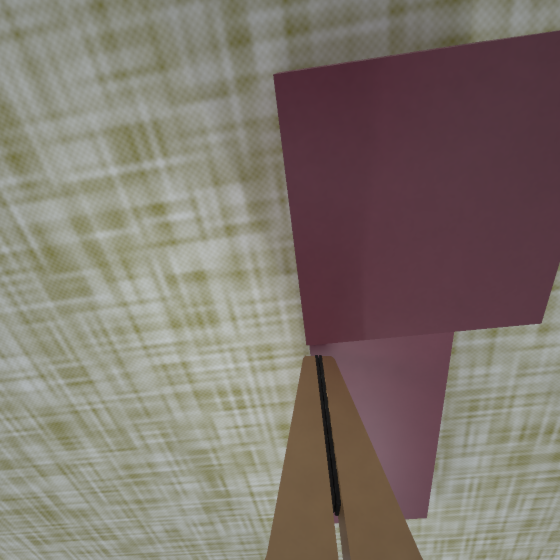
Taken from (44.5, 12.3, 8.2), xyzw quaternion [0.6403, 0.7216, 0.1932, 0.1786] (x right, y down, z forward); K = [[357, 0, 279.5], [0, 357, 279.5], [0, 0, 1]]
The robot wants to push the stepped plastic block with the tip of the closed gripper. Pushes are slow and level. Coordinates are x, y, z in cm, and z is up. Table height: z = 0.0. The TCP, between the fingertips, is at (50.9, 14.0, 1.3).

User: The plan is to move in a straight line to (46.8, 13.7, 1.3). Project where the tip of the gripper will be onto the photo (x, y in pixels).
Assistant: (338, 211)

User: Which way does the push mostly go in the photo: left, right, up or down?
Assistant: up

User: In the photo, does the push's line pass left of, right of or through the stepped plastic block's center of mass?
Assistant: Left of it

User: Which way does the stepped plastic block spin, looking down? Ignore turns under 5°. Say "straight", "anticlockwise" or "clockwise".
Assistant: clockwise
